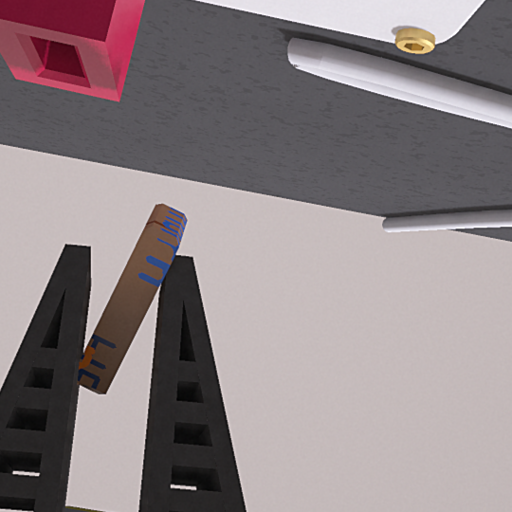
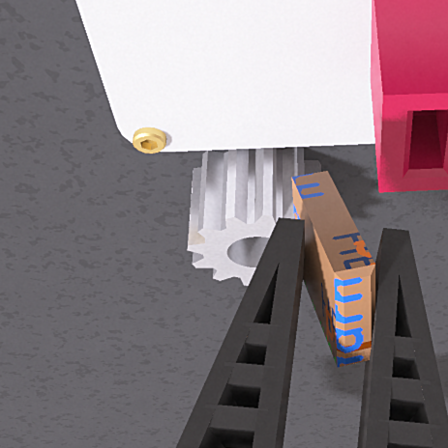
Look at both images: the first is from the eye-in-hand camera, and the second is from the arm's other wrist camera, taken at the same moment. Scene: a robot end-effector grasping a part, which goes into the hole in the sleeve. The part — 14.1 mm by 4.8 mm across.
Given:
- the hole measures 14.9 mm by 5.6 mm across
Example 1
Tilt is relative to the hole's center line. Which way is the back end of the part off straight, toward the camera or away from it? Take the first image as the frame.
Away from the camera, by 24.0°.

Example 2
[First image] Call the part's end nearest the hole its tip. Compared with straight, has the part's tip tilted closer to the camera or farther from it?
Closer to the camera.

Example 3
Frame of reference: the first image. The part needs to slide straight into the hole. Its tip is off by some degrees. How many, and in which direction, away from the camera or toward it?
24.0 degrees, toward the camera.

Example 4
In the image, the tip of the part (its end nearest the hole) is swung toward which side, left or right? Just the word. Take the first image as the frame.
right

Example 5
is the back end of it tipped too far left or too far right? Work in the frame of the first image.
left

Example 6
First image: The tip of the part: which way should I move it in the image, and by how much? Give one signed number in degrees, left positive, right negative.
10.7°

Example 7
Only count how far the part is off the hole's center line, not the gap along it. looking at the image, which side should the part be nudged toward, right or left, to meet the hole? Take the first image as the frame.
left

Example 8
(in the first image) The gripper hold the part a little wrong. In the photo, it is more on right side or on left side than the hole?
Right side

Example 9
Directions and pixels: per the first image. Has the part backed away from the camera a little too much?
Yes

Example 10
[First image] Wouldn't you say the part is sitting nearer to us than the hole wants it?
No
